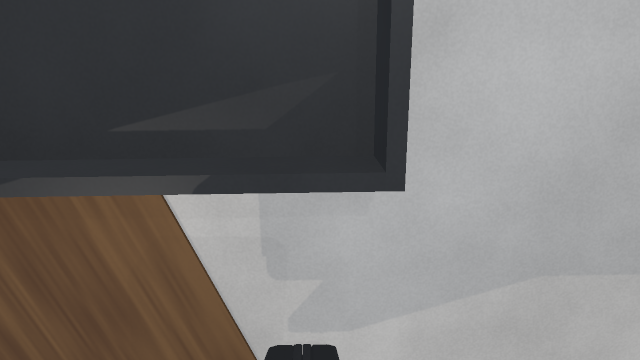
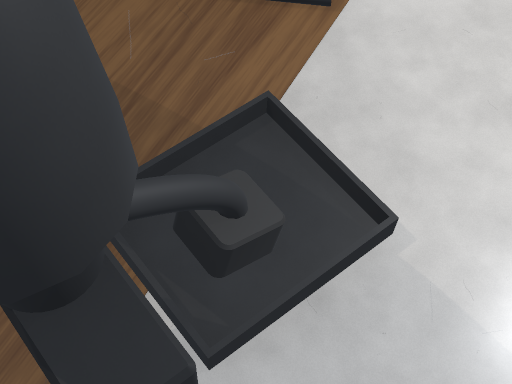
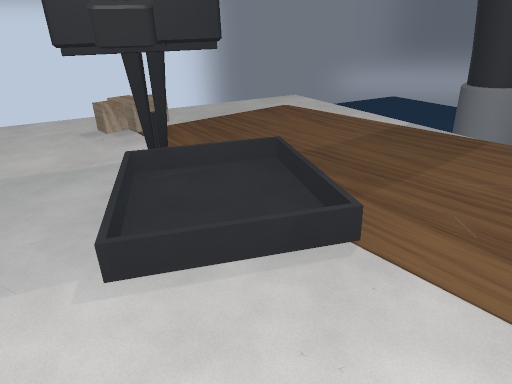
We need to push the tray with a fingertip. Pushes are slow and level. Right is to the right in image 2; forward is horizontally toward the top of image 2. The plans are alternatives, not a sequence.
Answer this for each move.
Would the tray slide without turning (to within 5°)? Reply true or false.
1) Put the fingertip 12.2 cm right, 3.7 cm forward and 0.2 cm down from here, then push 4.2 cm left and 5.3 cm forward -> true
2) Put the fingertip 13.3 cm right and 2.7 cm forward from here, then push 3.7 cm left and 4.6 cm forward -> true
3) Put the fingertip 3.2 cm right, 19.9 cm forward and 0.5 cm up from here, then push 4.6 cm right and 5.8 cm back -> false
